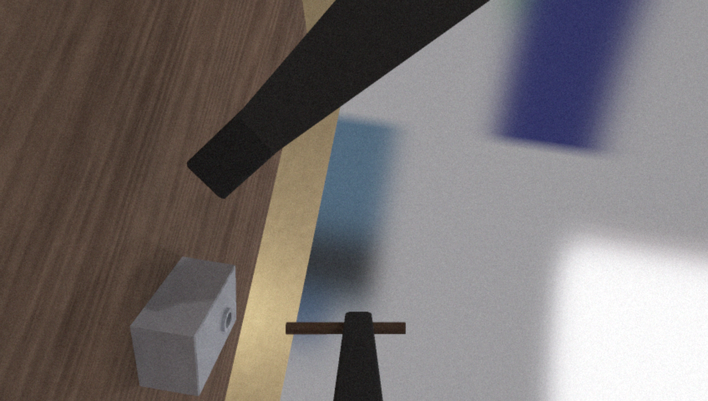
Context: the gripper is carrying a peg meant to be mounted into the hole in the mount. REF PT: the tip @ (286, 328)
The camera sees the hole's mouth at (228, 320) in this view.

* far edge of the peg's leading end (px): (287, 328)
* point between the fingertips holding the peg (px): (358, 325)
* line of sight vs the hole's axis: 75°
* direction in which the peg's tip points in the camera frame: [-1.00, 0.00, 0.00]
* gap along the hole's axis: 21.6 mm
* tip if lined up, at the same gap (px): (285, 329)
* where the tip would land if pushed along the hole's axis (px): (229, 318)
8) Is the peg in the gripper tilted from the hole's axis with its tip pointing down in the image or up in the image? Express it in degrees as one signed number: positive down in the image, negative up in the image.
9
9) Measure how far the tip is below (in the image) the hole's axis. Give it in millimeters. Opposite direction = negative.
-0.5
